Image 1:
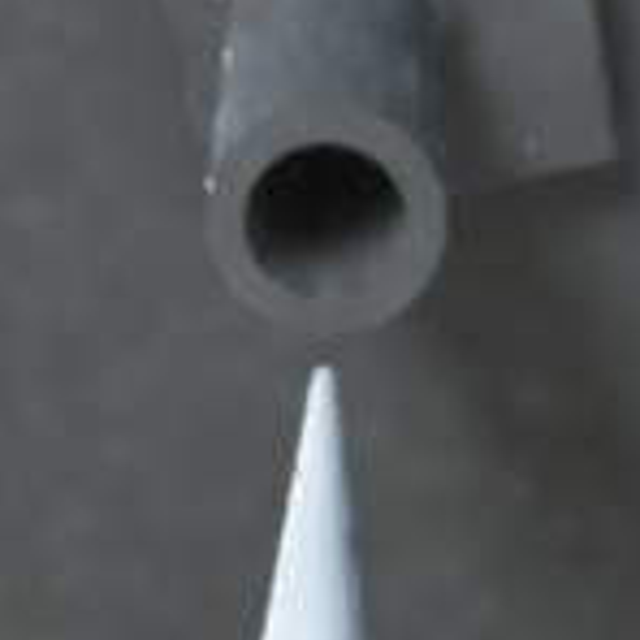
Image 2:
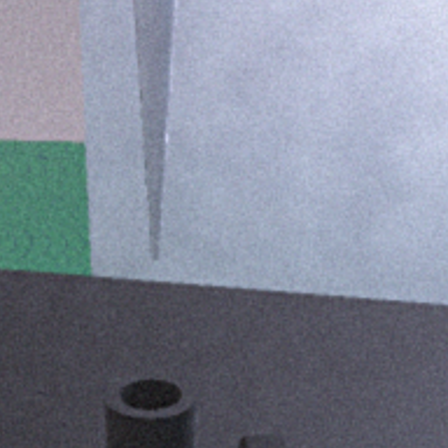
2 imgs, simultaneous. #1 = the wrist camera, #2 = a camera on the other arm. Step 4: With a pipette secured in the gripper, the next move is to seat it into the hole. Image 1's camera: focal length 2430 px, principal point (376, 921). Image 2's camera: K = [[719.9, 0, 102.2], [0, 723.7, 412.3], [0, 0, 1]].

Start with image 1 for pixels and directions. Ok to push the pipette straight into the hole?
Yes. It's lined up and straight, so guide it straight in.
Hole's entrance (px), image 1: (325, 223)
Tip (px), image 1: (325, 376)
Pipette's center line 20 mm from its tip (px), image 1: (321, 488)
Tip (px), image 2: (155, 259)
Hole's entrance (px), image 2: (150, 394)
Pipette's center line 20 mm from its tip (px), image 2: (155, 170)
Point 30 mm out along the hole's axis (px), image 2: (149, 283)
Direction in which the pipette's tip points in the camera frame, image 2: [0.04, 0.86, 0.50]
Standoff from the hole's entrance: 36.0 mm
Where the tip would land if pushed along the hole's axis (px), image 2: (155, 394)
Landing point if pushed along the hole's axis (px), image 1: (331, 211)
